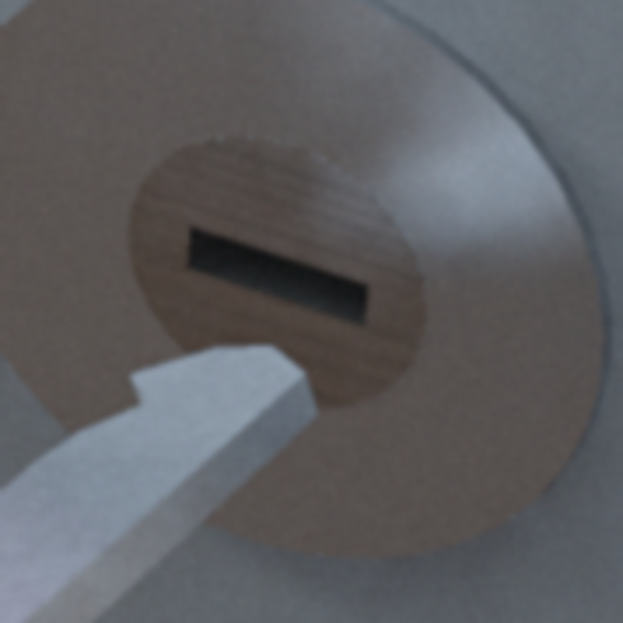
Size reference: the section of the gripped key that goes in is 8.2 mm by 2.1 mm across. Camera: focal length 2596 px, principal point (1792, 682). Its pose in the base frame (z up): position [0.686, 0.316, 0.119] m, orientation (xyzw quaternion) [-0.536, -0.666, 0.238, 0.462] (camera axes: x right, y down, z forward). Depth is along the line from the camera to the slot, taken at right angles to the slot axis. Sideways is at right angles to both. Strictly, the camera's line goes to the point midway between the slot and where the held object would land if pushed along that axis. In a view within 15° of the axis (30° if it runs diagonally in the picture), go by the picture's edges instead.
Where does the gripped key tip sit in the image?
(252, 367)
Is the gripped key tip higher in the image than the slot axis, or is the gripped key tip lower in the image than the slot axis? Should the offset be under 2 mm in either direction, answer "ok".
Lower
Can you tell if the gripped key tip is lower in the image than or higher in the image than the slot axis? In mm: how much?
Lower, 2.6 mm
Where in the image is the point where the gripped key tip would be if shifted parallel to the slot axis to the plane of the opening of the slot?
(345, 297)
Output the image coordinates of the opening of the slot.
(278, 276)
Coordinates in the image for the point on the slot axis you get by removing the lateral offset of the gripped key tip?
(180, 344)
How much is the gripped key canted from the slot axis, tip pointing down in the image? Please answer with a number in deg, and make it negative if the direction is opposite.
-2
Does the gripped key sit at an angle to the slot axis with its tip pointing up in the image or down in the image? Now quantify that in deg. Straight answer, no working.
Up, 2 degrees
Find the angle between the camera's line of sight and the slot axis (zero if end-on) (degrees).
36 degrees
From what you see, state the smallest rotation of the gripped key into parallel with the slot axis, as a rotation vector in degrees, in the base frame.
[0, -1, -2]
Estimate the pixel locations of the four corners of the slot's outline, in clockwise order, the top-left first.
(190, 224), (370, 284), (365, 326), (186, 268)
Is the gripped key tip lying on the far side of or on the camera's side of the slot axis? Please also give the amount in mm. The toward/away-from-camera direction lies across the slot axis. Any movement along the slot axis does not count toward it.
Camera's side, 1.9 mm
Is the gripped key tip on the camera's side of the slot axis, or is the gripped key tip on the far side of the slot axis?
Camera's side
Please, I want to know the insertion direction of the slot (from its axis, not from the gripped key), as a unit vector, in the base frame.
[-1.00, 0.00, 0.00]
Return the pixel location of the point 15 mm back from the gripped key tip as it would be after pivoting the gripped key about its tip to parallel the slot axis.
(66, 507)
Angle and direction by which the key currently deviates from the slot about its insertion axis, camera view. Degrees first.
21° counterclockwise
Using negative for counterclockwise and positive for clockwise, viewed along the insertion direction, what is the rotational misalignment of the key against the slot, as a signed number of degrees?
-21°
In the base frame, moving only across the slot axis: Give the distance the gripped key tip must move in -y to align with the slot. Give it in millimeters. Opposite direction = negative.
3.2
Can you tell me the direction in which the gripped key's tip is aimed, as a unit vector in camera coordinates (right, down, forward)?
[-0.02, -0.52, 0.86]
